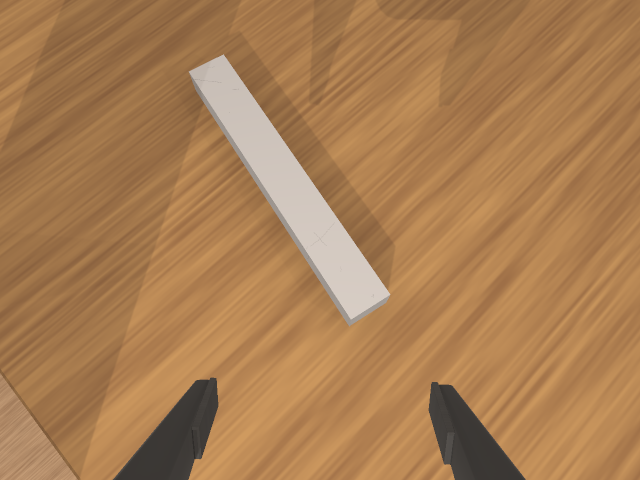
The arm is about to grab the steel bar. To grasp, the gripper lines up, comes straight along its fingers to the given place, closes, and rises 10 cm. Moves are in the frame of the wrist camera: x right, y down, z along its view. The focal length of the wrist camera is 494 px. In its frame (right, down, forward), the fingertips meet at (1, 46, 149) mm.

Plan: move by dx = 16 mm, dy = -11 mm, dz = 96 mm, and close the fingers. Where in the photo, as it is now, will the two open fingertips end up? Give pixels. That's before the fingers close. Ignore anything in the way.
(290, 310) and (419, 312)

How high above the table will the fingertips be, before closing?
9 mm

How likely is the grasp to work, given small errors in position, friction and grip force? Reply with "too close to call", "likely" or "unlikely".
unlikely

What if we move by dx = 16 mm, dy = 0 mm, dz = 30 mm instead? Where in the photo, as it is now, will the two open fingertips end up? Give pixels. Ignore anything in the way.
(278, 365) and (455, 369)

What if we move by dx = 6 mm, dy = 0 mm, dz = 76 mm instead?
(266, 340) and (406, 343)

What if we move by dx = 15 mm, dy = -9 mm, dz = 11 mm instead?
(269, 352) and (466, 355)

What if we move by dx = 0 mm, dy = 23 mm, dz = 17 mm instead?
(228, 445) and (418, 449)

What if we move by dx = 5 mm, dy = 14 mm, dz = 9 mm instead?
(238, 428) and (438, 432)
